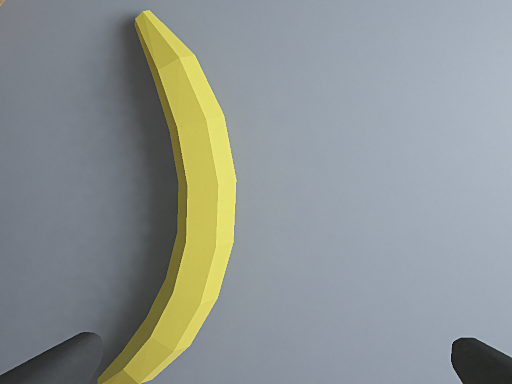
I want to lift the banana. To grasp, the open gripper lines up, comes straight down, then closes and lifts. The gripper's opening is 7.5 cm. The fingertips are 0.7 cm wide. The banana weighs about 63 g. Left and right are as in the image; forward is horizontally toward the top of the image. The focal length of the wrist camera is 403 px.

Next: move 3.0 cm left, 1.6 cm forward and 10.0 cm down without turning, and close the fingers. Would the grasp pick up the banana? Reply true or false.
true

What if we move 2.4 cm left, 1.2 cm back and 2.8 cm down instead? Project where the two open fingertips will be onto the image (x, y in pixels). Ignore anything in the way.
(65, 328) and (320, 331)
